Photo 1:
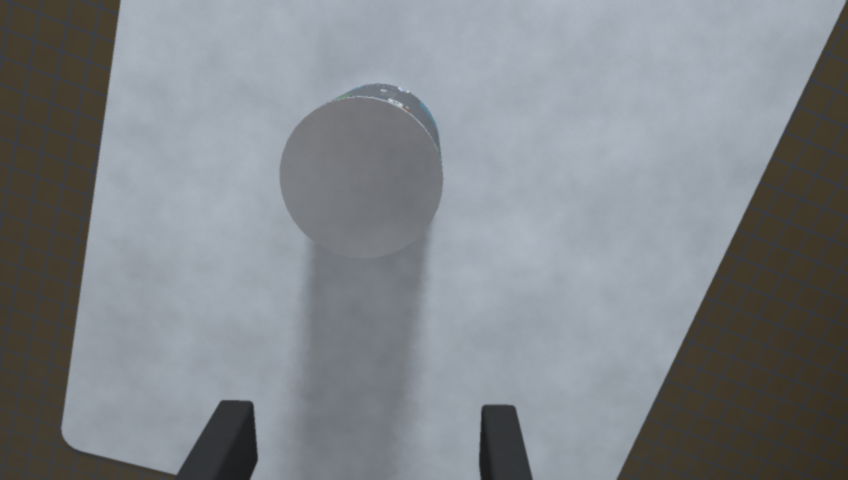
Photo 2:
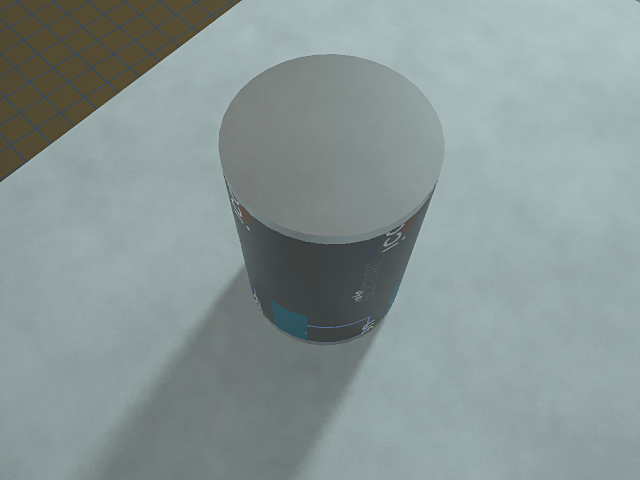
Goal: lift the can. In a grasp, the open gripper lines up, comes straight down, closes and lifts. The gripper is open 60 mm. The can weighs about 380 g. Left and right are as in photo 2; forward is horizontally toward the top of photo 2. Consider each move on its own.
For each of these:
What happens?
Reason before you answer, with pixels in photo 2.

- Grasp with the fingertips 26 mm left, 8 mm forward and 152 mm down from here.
Open fingertips: (166, 234) and (325, 301)
Their height above the table: 86 mm
Way in: clear.
The fingers overlap it by 24 mm from their tips.
They only catch its edge, so the first finger pushes it aside.
Answer: A finger catches its edge, and pushes it aside.

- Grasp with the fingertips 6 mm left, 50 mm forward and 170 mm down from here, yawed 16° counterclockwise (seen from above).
Open fingertips: (230, 181) and (380, 199)
Their height above the table: 68 mm
Way in: a finger hits the can at (418, 116).
Answer: A finger hits the can on the way in.
